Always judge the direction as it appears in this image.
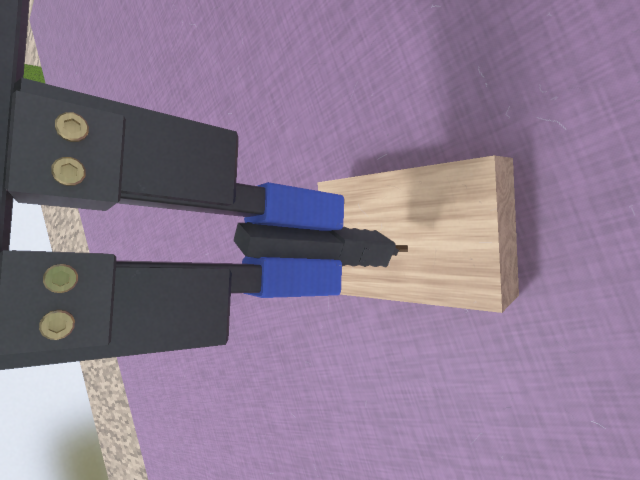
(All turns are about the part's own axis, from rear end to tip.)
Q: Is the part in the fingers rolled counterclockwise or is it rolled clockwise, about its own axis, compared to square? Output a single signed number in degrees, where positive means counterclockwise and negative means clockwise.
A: -26
